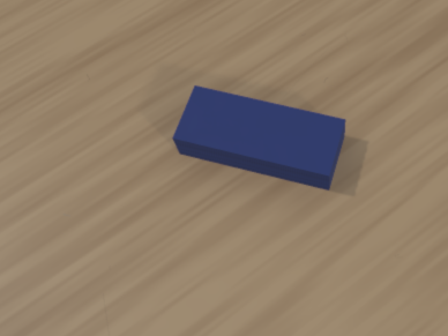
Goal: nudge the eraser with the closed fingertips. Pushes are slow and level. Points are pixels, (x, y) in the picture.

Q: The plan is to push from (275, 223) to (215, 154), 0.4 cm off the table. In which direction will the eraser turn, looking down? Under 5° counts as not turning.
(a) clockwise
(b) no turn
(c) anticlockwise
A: a
